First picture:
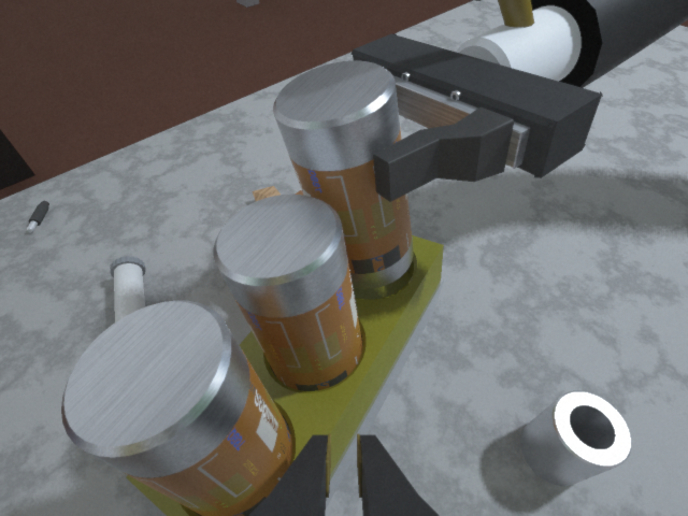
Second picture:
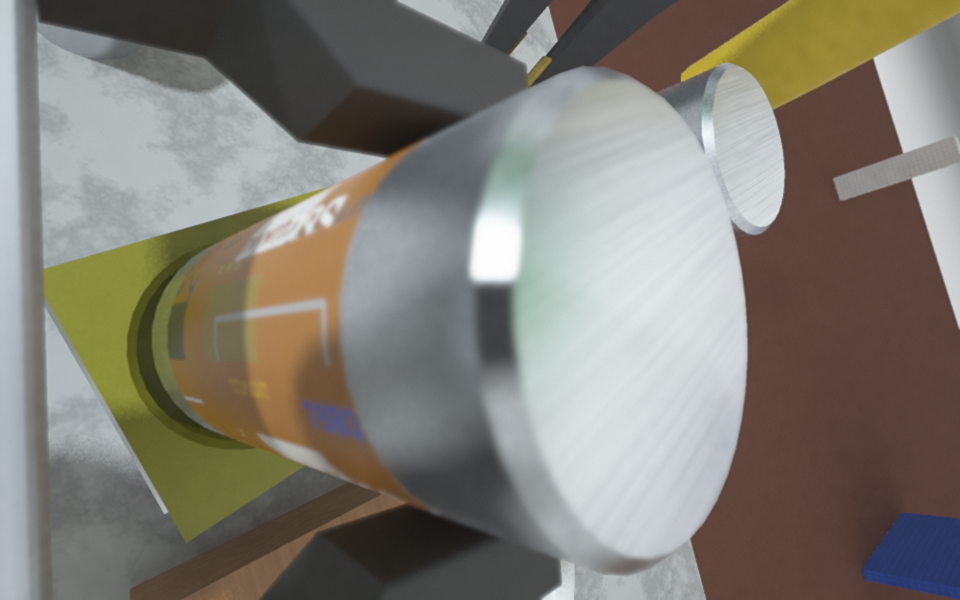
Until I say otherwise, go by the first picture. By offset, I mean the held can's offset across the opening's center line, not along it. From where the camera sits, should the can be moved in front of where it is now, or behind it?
behind
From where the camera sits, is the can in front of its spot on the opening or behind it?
in front
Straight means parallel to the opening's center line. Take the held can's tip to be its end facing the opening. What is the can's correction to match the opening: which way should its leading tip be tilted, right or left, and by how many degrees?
Left, 5 degrees
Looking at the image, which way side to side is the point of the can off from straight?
Right
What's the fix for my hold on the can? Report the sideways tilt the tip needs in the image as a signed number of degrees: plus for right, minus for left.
-5°
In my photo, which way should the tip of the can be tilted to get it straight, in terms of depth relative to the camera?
Toward the camera
